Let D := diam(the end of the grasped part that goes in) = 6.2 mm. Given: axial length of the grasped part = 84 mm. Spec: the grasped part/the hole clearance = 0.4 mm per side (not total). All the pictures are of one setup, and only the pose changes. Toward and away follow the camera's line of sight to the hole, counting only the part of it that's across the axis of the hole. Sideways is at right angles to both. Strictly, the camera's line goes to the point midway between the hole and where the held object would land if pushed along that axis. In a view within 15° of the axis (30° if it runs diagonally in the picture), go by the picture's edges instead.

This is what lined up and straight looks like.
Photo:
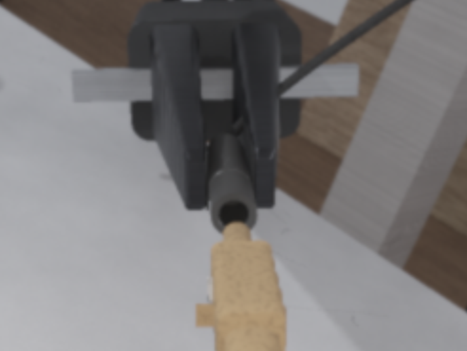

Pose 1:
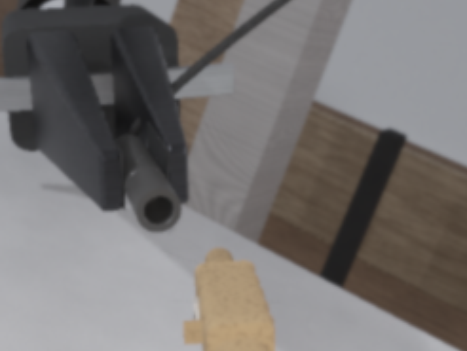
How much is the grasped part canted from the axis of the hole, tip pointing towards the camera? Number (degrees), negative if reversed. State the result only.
-8
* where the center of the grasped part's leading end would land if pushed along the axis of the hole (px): [199, 229]
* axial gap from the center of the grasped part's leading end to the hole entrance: 18 mm
